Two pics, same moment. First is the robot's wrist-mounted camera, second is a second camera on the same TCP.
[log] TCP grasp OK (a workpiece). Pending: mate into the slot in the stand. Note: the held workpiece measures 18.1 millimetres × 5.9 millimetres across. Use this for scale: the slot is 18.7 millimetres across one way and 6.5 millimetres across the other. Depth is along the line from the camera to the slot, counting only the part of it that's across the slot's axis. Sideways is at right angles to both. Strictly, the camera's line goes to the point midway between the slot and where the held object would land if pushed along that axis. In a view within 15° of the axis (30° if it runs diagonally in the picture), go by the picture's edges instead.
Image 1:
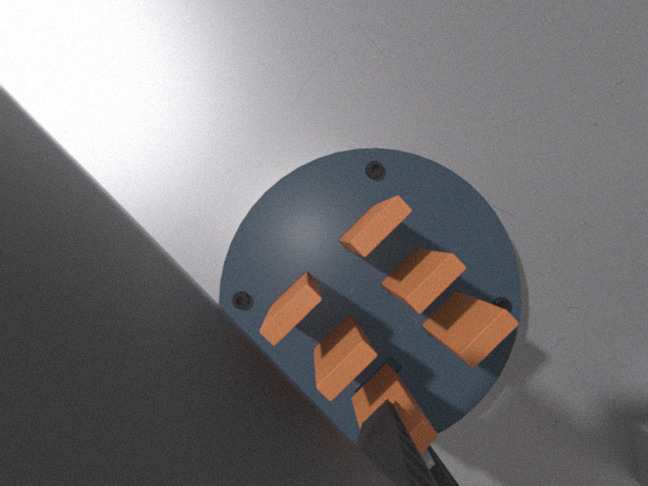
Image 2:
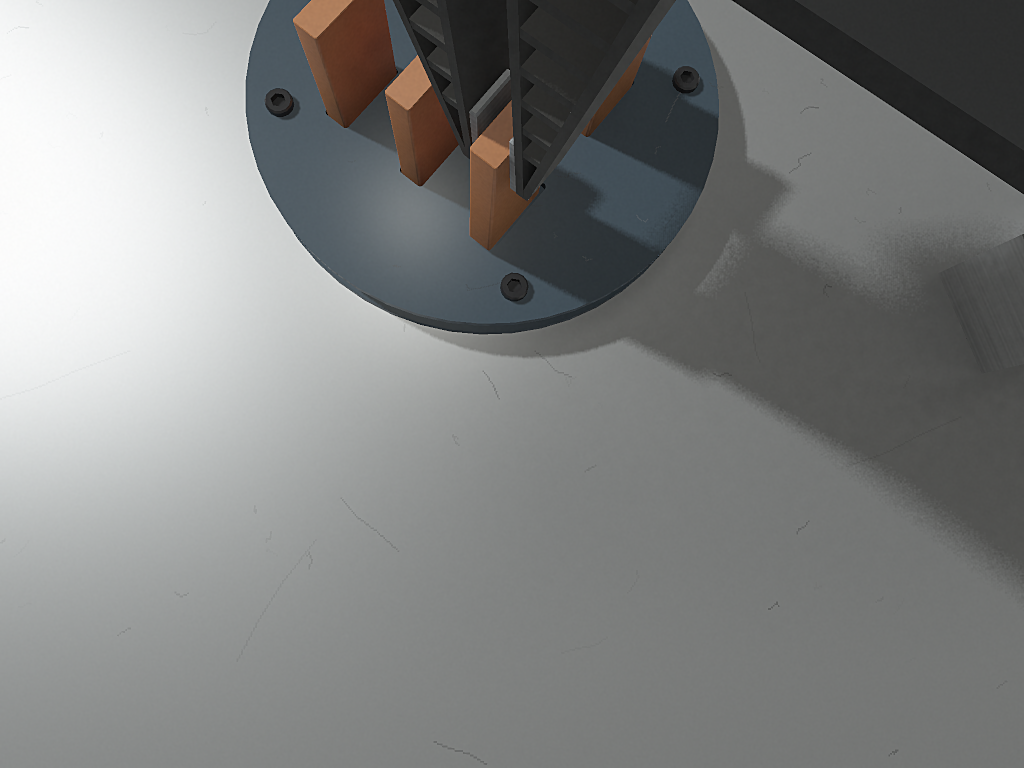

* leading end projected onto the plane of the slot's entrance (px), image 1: (373, 384)
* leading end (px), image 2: (504, 213)
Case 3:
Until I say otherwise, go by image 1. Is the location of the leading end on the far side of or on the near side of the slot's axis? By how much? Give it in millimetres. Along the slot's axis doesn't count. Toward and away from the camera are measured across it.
far side, 0.9 mm
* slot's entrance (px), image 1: (378, 379)
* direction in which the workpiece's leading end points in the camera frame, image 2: [-0.06, 0.15, 0.99]
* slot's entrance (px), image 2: (510, 207)
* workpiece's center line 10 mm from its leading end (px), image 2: (506, 194)
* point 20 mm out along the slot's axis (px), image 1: (391, 406)
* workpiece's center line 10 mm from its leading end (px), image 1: (380, 398)
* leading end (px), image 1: (374, 386)
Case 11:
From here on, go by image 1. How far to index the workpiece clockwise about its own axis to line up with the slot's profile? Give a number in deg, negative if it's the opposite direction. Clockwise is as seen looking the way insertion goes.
0
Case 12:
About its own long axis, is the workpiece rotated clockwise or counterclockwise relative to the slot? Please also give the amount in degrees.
0°
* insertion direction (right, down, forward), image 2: [-0.06, 0.15, 0.99]
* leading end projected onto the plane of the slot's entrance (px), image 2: (504, 215)
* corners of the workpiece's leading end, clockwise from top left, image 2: (519, 176), (539, 192), (489, 251), (468, 235)
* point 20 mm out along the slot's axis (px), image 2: (516, 167)
